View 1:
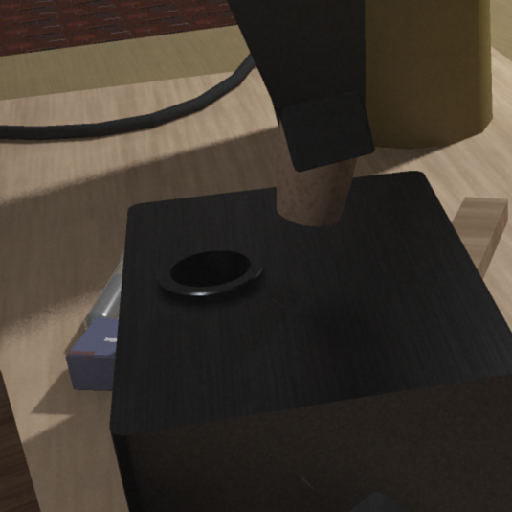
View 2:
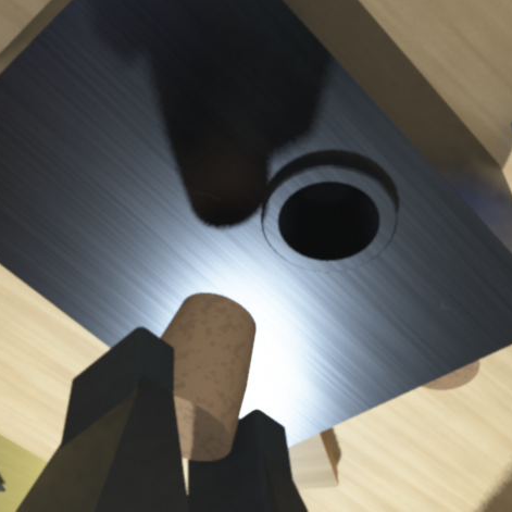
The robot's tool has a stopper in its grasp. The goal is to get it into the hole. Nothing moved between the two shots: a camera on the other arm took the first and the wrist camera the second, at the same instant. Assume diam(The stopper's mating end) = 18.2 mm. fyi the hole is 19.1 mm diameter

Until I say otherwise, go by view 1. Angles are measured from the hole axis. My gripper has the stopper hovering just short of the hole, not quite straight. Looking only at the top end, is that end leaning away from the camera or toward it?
Toward the camera.

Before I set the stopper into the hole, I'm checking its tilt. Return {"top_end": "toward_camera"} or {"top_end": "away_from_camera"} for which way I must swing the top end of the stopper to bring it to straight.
{"top_end": "away_from_camera"}

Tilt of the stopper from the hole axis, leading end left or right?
left

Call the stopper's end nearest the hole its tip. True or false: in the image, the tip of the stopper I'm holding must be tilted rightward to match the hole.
True
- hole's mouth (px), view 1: [210, 268]
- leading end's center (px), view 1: [308, 211]
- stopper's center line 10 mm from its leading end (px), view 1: [314, 173]
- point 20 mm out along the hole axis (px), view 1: [198, 191]
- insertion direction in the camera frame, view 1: [0.03, 0.88, 0.48]
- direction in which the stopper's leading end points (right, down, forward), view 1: [-0.21, 0.85, 0.48]
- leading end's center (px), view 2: [218, 319]
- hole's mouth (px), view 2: [328, 222]
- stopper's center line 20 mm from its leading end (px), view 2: [183, 409]
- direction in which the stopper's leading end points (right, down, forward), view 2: [0.33, -0.63, 0.70]
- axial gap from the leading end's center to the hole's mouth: 12.8 mm
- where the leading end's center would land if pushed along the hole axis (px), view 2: [223, 274]
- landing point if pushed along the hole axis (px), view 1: [313, 259]
